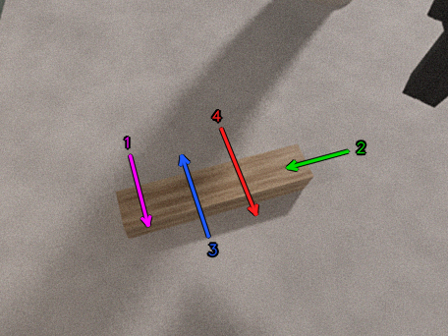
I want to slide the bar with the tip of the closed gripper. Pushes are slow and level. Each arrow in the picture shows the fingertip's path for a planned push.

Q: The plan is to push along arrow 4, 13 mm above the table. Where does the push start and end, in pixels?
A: From (221, 128) to (255, 214)

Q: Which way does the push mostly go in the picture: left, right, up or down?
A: down

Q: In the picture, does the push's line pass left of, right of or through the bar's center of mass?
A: Right of it

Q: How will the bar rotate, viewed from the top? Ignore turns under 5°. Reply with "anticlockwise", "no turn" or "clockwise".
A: clockwise
